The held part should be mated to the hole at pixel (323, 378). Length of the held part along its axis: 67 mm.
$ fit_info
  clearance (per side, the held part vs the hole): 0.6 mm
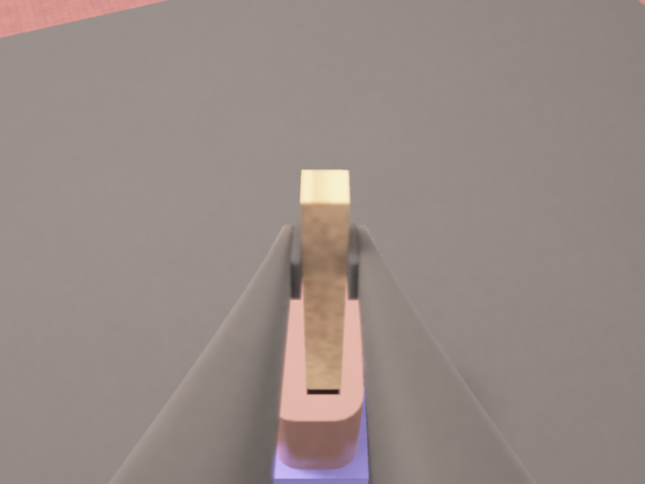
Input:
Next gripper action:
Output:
Tilt the held part's top 4° closer to the camera, pivoting on its lower end. Move the held part 12.4 mm farther from the camera. Then slide it straight in.
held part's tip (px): [323, 374]
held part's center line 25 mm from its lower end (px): [324, 318]
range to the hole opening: 20.3 cm
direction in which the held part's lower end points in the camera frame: [-0.01, 0.67, 0.74]
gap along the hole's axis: 27.5 mm
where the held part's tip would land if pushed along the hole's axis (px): [323, 417]
